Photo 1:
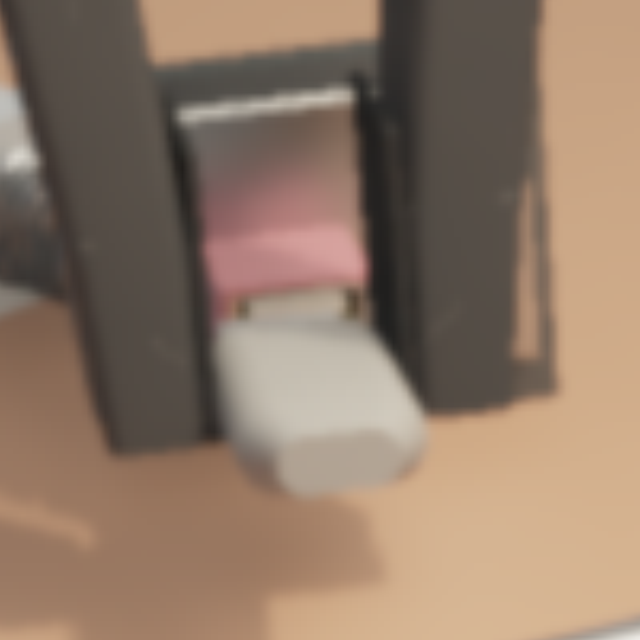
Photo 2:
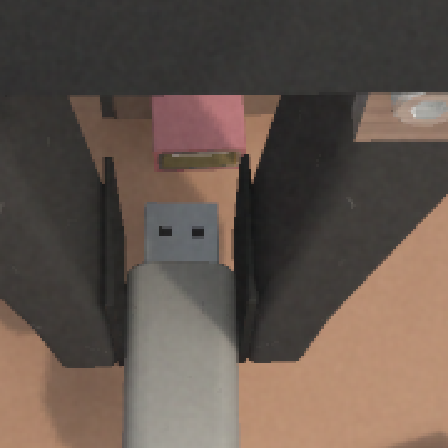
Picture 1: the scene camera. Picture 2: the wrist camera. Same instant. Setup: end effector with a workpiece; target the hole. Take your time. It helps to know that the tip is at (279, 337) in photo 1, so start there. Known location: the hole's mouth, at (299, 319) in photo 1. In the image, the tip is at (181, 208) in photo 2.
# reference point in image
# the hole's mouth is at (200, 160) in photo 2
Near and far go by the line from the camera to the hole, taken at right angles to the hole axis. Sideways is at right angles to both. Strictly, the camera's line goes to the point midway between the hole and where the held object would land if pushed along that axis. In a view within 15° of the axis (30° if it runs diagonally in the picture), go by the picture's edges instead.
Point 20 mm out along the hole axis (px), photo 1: (335, 388)
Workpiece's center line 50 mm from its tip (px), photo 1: (339, 459)
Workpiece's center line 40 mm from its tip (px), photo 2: (181, 439)
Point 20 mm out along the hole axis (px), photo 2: (207, 270)
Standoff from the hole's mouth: 10 mm
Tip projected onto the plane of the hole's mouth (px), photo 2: (178, 155)
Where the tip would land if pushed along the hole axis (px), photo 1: (262, 305)
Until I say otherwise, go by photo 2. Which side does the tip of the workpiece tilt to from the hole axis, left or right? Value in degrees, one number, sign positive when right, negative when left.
3
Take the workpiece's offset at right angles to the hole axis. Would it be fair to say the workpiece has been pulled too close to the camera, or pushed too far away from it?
pulled
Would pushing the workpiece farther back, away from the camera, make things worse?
No
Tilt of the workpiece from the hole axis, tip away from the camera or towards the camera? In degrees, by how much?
Away, 7 degrees
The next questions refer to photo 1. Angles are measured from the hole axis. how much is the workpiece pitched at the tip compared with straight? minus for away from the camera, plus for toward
-8°
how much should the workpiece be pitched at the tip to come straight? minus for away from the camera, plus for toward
+8°
